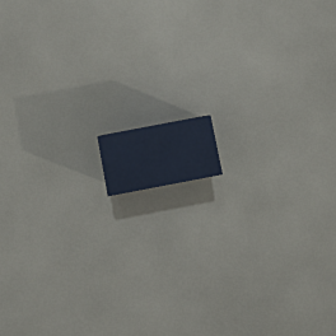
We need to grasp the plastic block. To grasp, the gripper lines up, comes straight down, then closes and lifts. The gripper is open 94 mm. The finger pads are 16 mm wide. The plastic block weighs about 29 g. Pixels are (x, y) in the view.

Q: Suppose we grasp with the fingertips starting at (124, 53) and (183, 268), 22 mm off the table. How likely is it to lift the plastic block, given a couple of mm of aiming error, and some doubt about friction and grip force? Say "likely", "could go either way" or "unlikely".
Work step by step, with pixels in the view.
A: Way in: clear.
The fingers overlap it by 5 mm from their tips.
Width at the pads: 25 mm
Once gripped, the pads press on it head-on.
Weight: about 29 g
Center of mass: (158, 152), 3 mm horizontally from the middle of where it's gripped
The pads can hold that.
Answer: likely
